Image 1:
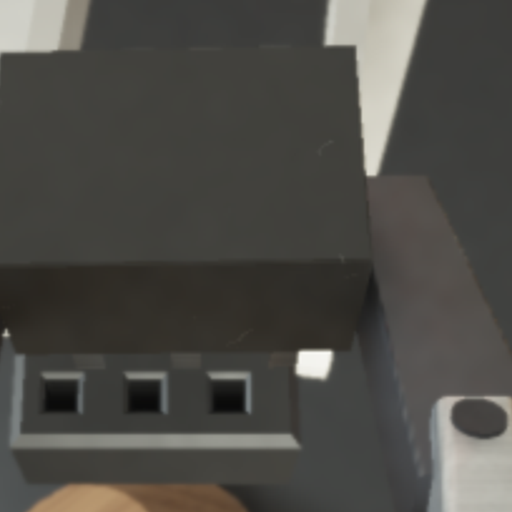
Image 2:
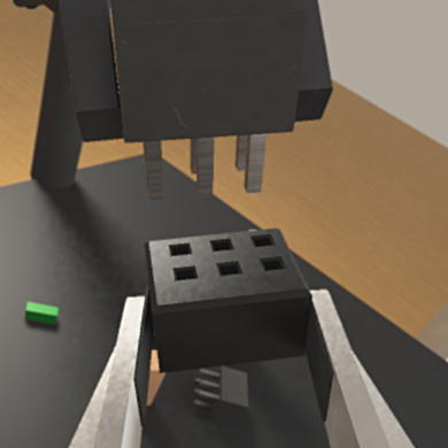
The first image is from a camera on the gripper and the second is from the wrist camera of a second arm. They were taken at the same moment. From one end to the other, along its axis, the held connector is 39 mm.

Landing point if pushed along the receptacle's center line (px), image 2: x=203, y=254
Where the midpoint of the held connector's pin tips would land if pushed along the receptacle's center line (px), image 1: x=185, y=368
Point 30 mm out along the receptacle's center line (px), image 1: x=139, y=268
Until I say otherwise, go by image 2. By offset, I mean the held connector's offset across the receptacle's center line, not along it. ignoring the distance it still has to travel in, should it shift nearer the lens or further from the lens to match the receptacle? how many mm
nearer the lens, 1 mm
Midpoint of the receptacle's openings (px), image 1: x=145, y=353
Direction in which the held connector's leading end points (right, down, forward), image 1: [0.03, 0.45, 0.89]
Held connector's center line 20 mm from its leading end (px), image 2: x=201, y=99
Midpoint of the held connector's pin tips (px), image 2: x=201, y=181
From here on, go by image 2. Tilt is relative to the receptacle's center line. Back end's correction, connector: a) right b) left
b
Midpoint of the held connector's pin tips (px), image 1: x=186, y=310
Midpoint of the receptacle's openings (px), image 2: x=225, y=256
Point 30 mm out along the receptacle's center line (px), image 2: x=225, y=150
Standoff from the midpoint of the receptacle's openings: 22 mm
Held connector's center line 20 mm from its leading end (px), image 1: x=181, y=238
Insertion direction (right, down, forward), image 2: [0.05, 0.74, 0.67]
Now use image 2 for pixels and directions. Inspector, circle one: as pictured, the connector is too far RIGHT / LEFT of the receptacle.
Left
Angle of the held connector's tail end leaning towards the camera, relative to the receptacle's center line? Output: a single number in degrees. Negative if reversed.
1.4
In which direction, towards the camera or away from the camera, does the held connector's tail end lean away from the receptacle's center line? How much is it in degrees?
1.4° towards
